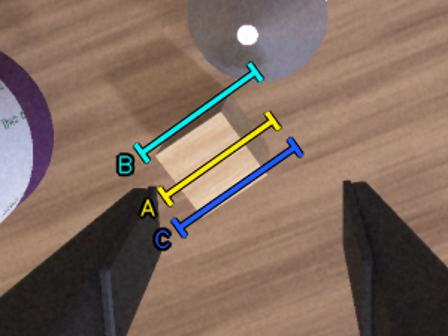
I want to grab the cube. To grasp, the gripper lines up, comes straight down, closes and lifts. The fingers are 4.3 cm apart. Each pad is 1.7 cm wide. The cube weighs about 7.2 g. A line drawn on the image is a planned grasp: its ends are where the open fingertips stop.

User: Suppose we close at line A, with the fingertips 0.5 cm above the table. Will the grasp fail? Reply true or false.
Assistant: false
